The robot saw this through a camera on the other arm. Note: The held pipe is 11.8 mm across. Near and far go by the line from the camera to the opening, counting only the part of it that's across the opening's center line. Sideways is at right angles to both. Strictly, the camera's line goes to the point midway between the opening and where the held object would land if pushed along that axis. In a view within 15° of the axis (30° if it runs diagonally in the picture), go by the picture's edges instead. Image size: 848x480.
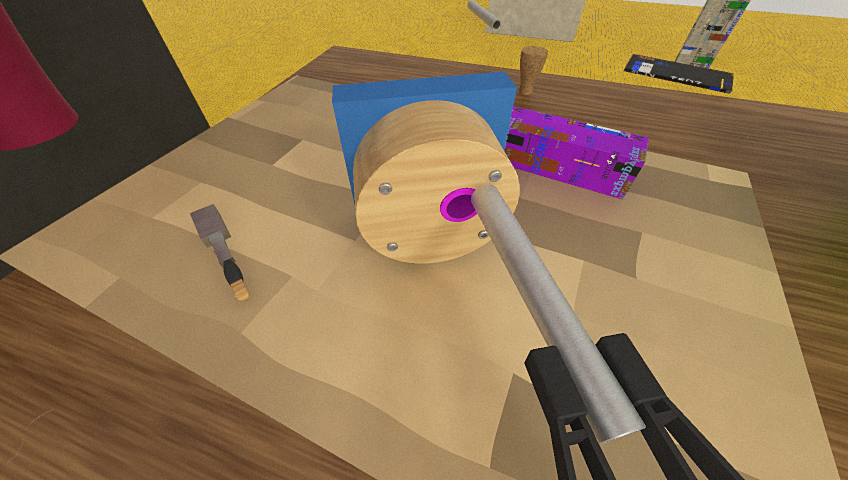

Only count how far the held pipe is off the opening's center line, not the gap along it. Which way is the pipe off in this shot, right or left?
It's off to the right.
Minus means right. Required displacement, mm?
10.3 mm
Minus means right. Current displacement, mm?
-10.3 mm
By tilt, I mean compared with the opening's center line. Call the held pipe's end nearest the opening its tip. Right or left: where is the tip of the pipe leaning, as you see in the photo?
left
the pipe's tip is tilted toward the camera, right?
yes
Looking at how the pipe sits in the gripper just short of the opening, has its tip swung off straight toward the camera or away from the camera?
Its tip has swung 3.3° toward the camera.
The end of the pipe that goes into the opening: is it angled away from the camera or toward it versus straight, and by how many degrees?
Toward the camera, 3.3°
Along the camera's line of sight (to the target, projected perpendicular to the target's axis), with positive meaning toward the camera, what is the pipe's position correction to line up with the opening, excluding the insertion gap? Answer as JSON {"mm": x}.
{"mm": -3.8}
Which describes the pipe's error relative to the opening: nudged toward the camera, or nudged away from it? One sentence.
It's nudged toward the camera.
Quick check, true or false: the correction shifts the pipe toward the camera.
False
